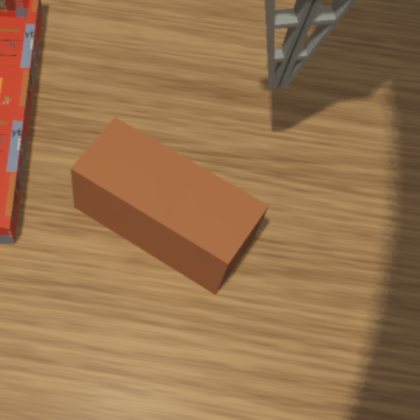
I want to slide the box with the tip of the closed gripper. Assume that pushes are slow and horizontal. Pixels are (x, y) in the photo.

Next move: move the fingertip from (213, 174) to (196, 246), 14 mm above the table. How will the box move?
It slides, and turns clockwise by about 40° (seen from above).
